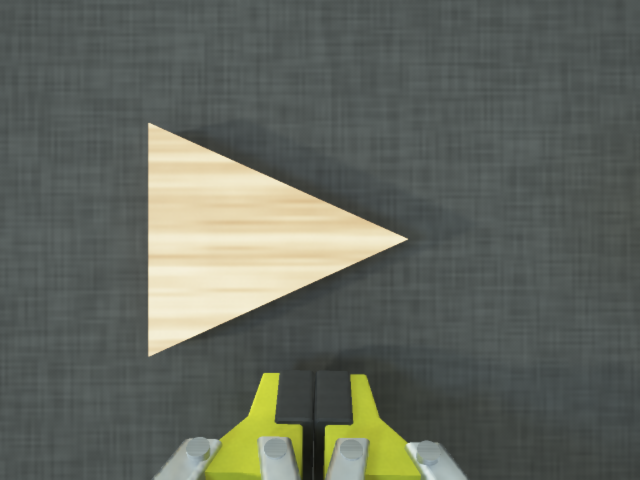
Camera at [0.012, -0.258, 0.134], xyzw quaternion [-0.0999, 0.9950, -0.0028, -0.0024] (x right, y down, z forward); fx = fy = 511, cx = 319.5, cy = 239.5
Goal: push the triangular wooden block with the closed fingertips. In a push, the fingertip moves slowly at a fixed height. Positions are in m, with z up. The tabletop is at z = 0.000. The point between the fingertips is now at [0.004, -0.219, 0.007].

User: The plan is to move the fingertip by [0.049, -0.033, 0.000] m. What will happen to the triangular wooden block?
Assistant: It slides, and turns clockwise by about 45° (seen from above).
